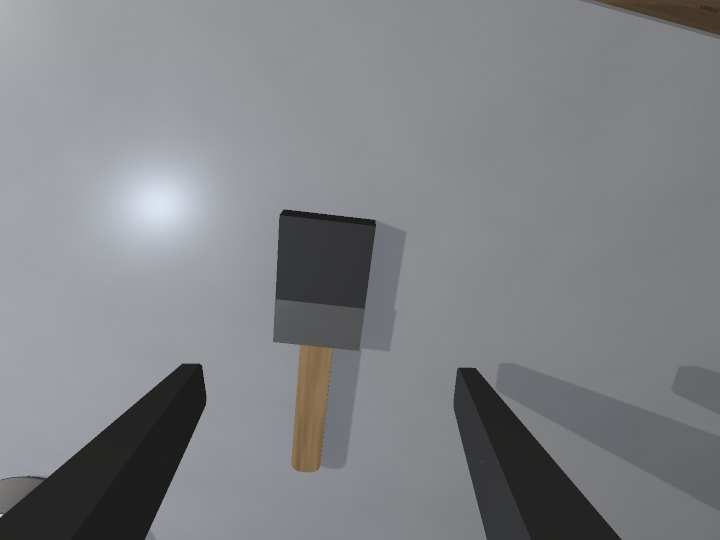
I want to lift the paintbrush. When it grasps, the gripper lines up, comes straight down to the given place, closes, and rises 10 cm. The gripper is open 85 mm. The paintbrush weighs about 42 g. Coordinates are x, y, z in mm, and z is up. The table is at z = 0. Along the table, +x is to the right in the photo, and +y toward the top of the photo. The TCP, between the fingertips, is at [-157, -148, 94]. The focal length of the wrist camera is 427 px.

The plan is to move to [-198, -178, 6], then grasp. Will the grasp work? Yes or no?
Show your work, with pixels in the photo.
Open fingertips: [191, 328] and [344, 330]
Their height above the table: 6 mm
Way in: a finger hits the paintbrush at [344, 325].
Answer: No
